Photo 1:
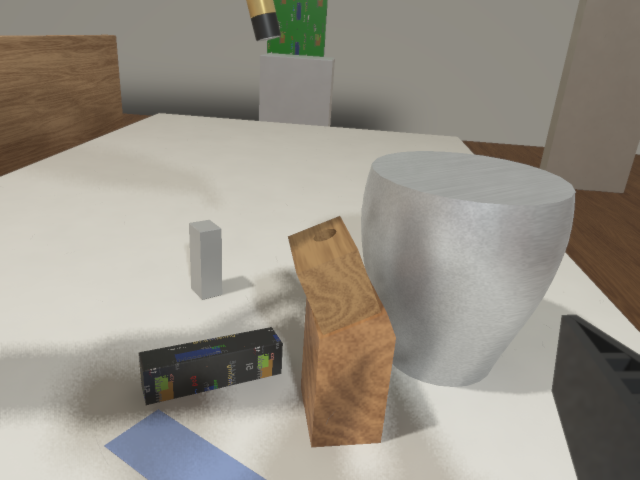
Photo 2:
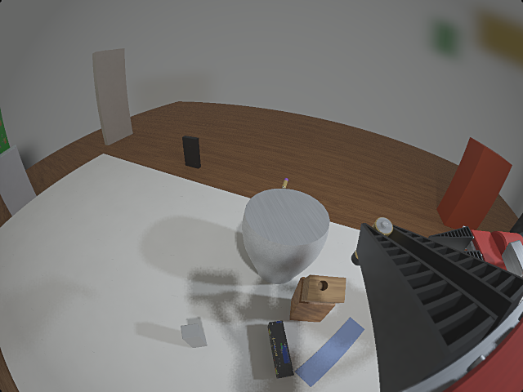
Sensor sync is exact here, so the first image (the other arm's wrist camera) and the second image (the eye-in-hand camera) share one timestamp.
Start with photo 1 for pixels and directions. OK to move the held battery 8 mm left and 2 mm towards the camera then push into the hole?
Not yet. Swing the held battery's tail end 7.9° left and 6.2° towards the camera, pivoting on its tip. Then make that move, and slide it straight in.

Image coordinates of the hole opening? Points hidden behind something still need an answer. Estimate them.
(324, 235)

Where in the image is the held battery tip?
(268, 38)

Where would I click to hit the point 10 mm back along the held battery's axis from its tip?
(262, 12)

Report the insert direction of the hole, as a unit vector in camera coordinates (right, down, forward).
[0.34, 0.84, 0.42]

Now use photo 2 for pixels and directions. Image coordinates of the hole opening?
(322, 285)

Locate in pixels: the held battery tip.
(357, 259)

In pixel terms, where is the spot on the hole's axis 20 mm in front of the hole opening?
(328, 283)

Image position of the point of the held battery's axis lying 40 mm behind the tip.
(381, 229)

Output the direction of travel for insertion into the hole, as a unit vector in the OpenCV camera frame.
[0.00, 0.51, 0.86]

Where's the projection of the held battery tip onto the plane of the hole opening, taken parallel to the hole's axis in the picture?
(322, 278)

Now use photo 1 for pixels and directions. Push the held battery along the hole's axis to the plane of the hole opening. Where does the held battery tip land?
(339, 227)
